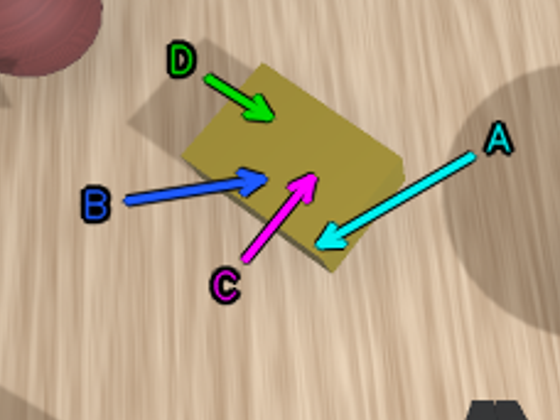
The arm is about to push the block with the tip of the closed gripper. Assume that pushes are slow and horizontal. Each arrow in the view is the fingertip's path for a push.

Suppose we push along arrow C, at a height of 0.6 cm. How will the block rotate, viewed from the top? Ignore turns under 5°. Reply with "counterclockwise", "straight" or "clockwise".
counterclockwise
